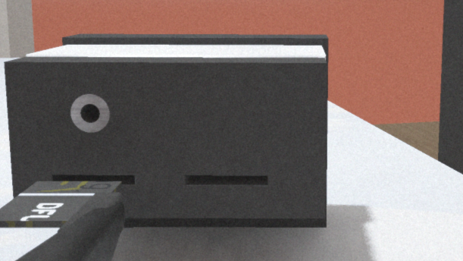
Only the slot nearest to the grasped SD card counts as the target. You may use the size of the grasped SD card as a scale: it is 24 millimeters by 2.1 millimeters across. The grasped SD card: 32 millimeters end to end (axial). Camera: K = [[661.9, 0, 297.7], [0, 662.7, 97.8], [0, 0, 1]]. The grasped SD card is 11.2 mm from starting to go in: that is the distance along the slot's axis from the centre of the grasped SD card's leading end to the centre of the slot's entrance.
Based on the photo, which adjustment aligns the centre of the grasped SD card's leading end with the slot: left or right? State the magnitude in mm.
0.4 mm right
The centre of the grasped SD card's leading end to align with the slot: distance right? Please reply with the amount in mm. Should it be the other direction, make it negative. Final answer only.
+0.4
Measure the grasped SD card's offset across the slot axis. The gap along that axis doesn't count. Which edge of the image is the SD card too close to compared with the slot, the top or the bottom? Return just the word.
top
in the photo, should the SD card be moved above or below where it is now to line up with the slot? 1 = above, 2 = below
2
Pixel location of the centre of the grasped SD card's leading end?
[79, 184]
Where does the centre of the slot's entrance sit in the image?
[93, 180]
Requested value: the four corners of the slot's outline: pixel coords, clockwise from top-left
[51, 175], [134, 175], [134, 184], [52, 184]
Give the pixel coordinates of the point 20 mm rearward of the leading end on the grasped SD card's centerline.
[54, 207]
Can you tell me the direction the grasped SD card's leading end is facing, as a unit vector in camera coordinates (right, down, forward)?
[0.00, -0.16, 0.99]
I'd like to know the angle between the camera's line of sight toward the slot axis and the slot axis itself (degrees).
23
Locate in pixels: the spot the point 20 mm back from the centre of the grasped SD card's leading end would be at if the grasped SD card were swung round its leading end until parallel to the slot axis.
[54, 207]
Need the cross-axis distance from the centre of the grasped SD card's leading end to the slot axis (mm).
1.9
